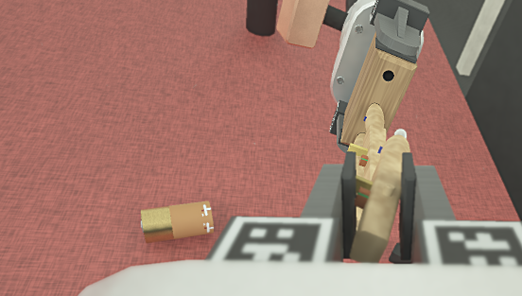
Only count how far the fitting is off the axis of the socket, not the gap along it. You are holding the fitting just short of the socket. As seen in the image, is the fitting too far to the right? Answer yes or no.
Yes
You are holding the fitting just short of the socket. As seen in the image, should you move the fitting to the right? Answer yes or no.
No
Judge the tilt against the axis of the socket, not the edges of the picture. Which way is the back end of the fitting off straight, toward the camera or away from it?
Toward the camera, by 13°.
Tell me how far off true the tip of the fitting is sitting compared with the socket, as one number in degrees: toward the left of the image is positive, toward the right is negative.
-6°
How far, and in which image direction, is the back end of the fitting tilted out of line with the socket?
6° to the left
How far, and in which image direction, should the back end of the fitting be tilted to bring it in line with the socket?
6° to the right
